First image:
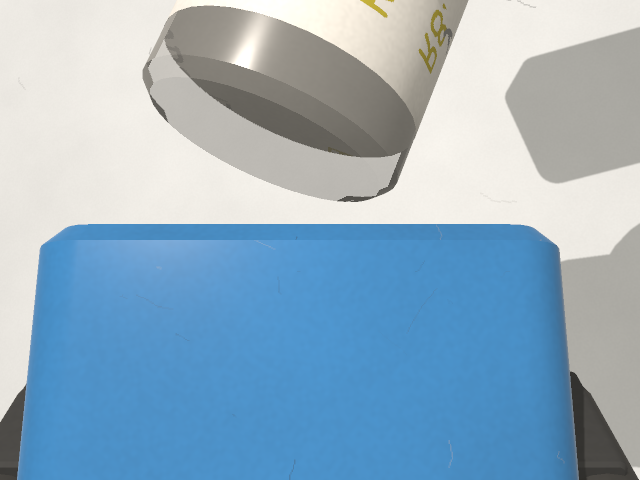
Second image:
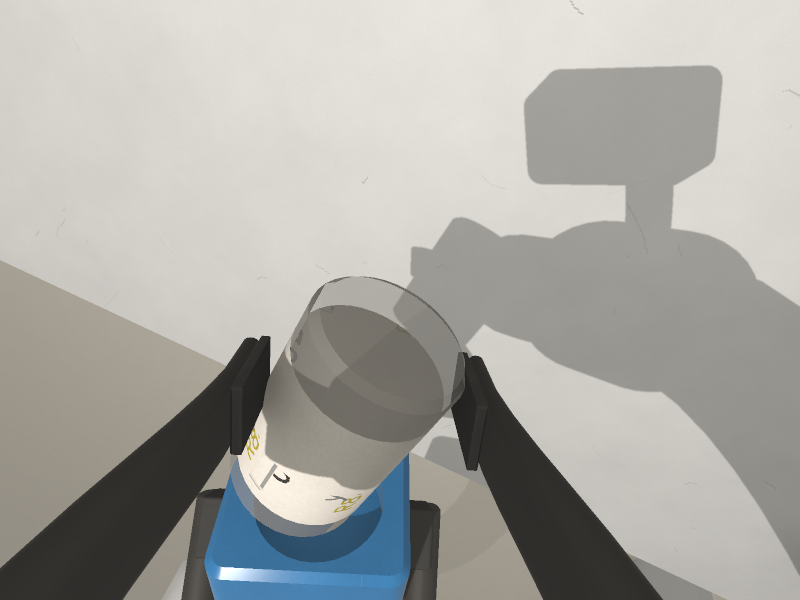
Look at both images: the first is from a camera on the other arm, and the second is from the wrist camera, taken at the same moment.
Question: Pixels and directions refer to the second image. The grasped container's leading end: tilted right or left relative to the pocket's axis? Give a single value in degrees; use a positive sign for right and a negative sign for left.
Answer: -21

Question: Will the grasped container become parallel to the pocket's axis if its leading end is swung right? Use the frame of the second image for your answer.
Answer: yes

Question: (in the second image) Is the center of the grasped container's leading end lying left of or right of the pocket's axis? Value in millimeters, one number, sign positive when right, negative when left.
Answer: -6.8

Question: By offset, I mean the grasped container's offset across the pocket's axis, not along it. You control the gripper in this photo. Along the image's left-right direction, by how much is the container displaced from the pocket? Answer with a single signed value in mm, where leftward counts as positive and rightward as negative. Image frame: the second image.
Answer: +6.8 mm

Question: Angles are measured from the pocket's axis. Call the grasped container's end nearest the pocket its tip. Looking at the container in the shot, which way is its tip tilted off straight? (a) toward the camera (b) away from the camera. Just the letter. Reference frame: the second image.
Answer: b

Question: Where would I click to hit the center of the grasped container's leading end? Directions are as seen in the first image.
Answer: [264, 146]

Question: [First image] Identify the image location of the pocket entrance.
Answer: [308, 265]

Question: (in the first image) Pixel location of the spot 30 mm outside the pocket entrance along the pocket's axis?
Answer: [309, 75]

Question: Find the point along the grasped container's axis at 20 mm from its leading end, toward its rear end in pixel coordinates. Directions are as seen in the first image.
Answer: [314, 32]

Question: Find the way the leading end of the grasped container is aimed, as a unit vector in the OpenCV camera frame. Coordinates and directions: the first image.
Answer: [-0.37, 0.91, -0.21]

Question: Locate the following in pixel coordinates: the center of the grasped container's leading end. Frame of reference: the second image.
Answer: [297, 470]

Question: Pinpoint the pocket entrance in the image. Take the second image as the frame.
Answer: [320, 495]

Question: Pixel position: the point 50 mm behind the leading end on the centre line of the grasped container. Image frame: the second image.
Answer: [371, 366]

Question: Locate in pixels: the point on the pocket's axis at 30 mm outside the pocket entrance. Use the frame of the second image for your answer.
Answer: [321, 439]

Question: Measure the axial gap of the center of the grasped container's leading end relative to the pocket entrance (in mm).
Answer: 17.4 mm

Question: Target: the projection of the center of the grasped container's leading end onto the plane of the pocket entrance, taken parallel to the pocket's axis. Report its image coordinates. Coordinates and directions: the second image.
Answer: [298, 501]

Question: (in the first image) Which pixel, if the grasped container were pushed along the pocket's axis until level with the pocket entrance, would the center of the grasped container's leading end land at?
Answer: [262, 262]

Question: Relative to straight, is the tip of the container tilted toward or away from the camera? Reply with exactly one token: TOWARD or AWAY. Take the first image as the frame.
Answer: AWAY

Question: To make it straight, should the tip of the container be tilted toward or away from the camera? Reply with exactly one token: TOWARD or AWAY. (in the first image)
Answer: TOWARD
